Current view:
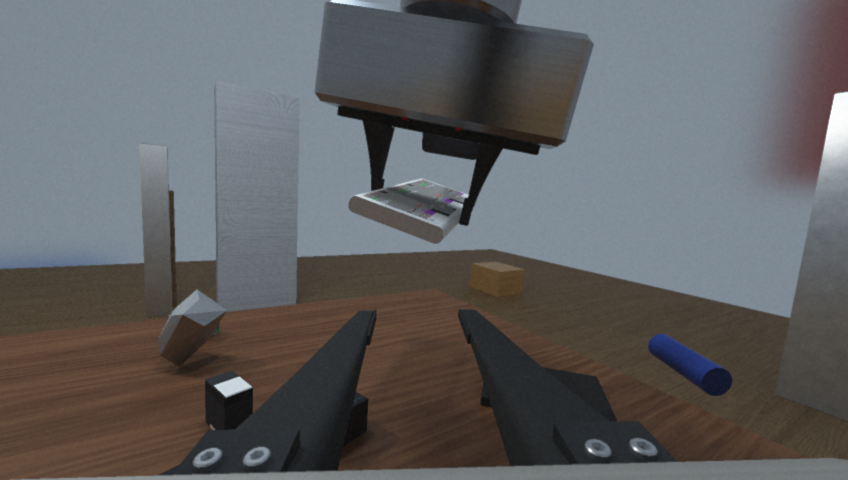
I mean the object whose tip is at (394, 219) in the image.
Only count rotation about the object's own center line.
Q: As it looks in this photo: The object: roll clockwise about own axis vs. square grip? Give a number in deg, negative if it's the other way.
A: 6

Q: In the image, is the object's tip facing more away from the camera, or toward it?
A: toward
